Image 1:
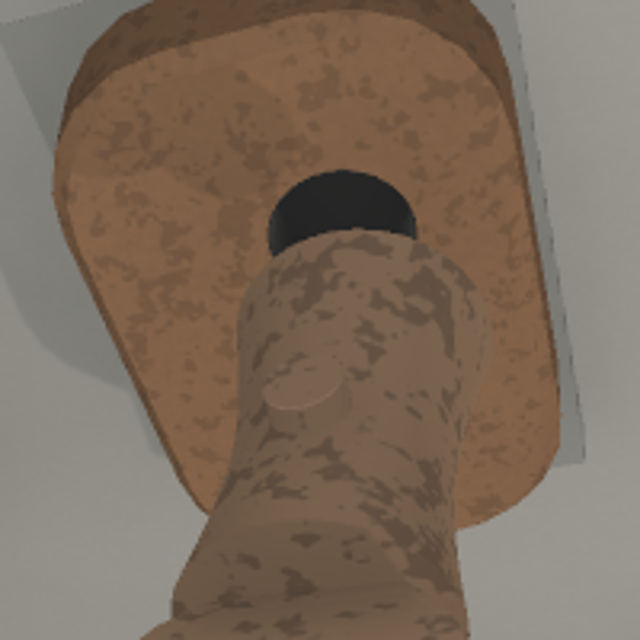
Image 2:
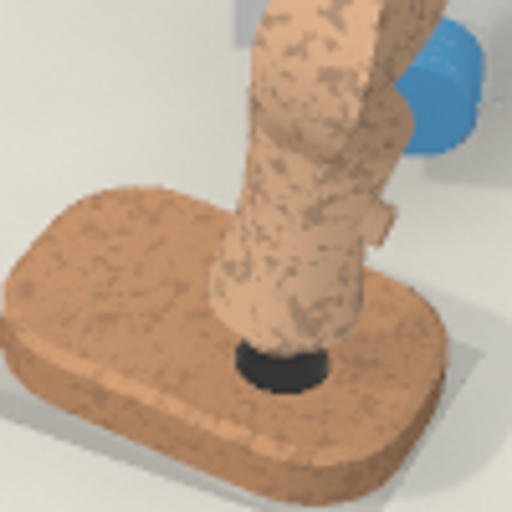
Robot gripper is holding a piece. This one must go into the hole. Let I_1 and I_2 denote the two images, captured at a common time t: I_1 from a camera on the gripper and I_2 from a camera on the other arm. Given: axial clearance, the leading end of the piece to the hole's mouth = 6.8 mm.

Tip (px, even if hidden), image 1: (370, 297)
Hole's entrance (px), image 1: (342, 236)
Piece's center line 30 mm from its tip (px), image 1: (321, 607)
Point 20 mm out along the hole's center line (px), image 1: (331, 432)
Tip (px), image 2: (275, 328)
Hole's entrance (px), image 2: (282, 360)
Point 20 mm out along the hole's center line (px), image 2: (298, 231)
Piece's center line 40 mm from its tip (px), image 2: (347, 48)
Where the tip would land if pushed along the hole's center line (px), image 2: (270, 370)
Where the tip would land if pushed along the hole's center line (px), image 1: (372, 235)

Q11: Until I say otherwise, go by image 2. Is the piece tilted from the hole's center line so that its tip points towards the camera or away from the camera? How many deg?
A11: Towards, 1 degree

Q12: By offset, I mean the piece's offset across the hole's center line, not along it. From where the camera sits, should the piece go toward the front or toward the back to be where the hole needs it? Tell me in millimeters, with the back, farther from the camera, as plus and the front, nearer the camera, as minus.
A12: +2 mm

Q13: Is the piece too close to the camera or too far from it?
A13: Too close

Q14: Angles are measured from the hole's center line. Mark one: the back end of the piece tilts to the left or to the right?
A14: right

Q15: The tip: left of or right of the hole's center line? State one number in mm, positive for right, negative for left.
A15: -1

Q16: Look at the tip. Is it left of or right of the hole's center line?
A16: Left

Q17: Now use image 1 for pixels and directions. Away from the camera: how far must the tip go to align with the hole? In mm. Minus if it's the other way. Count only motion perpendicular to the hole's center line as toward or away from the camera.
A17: 0

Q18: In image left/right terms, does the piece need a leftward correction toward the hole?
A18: Yes

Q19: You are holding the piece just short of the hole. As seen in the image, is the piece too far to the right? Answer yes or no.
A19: Yes

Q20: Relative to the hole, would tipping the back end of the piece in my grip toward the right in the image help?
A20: Yes

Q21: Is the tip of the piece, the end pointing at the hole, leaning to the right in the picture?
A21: Yes
